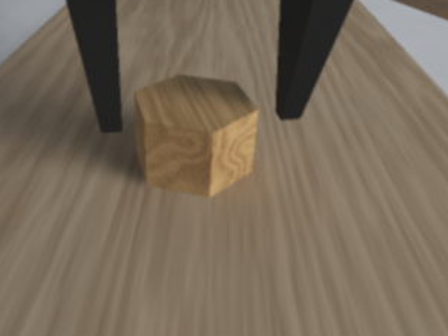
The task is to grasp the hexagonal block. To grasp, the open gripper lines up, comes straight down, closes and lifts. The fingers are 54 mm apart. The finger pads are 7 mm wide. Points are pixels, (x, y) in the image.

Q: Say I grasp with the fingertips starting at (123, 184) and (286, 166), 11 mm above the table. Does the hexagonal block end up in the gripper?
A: No.
